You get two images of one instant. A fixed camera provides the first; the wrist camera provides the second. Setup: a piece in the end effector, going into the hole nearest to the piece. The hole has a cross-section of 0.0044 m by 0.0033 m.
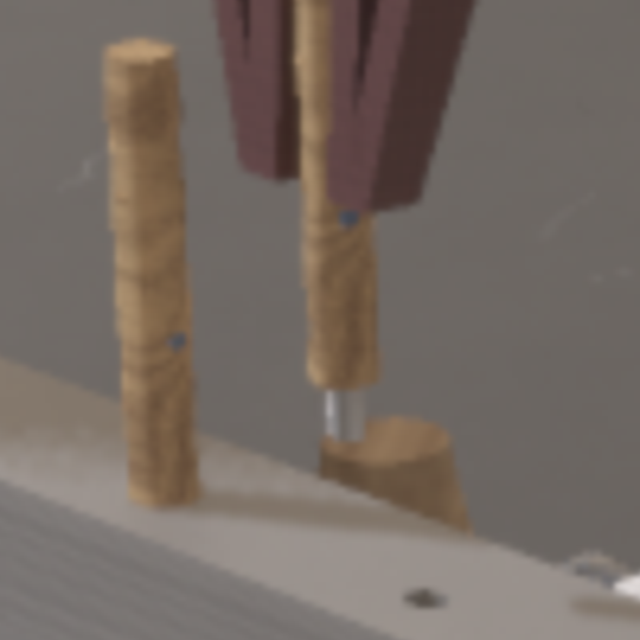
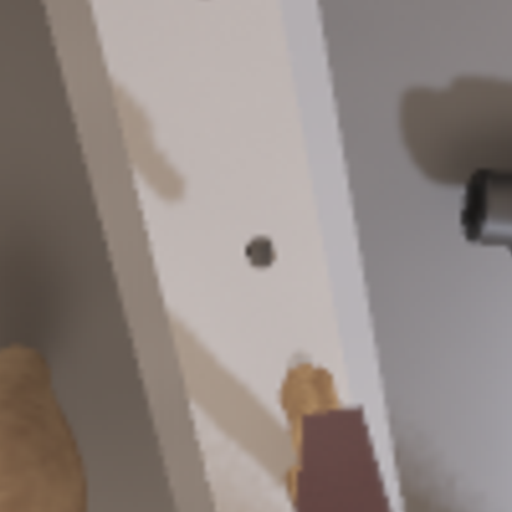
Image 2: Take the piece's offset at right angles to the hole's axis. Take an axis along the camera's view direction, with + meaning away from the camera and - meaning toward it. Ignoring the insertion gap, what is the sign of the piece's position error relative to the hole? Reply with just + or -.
+

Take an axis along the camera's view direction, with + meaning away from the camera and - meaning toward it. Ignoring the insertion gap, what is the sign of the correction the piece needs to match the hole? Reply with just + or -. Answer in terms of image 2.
-

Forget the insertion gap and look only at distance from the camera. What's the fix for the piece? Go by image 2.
Move it toward the camera.
